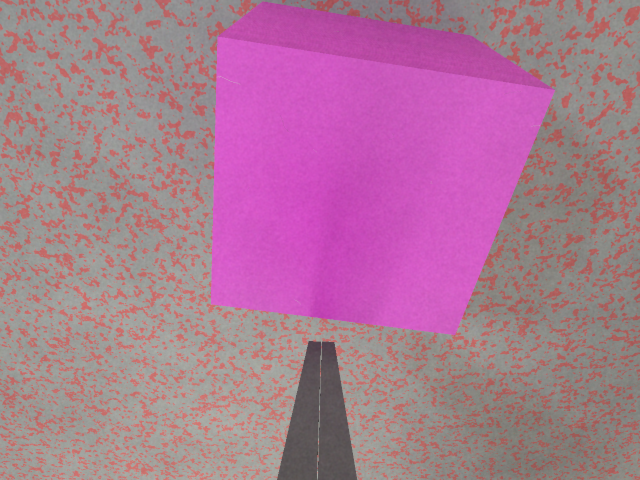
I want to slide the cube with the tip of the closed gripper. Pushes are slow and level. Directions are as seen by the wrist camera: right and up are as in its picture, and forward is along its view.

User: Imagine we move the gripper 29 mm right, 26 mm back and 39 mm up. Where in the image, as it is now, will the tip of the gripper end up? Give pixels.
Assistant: [432, 232]

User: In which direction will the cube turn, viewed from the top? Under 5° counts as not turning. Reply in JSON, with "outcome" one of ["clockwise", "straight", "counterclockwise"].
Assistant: {"outcome": "counterclockwise"}

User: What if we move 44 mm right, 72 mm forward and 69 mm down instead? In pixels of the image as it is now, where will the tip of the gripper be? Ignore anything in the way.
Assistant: [412, 464]

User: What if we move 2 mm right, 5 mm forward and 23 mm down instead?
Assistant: [326, 424]
